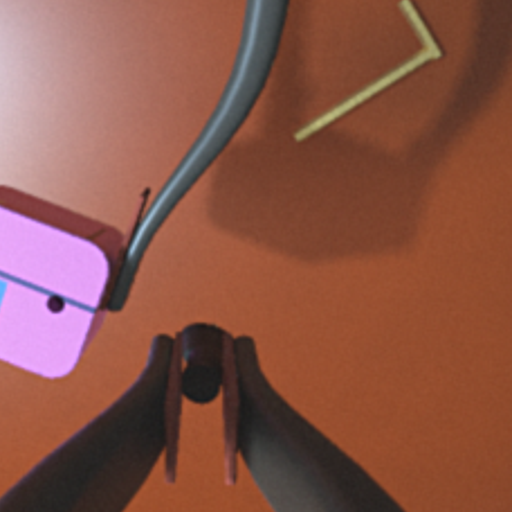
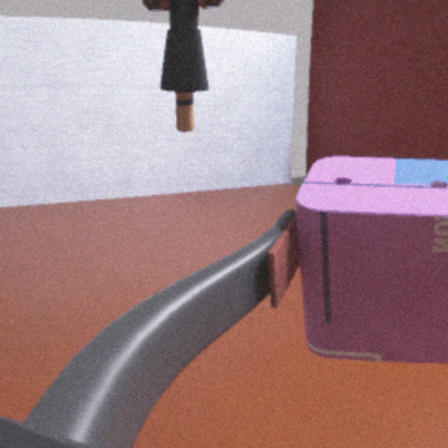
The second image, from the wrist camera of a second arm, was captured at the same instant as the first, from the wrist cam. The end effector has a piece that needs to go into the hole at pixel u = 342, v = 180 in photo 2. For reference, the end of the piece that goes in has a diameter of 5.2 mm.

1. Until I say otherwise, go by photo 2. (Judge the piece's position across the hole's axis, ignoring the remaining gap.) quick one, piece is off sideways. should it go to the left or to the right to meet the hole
to the right
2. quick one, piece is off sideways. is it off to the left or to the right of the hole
to the left
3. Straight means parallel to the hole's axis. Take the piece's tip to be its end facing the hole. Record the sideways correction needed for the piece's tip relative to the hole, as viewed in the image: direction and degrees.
Right, 3°
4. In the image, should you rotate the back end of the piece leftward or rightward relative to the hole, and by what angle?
Leftward, 3°
